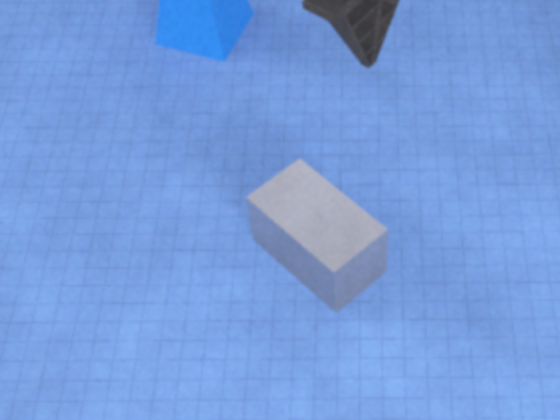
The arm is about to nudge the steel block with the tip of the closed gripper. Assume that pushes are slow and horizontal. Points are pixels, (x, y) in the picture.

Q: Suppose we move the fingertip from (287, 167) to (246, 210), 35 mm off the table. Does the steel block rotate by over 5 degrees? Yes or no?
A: Yes
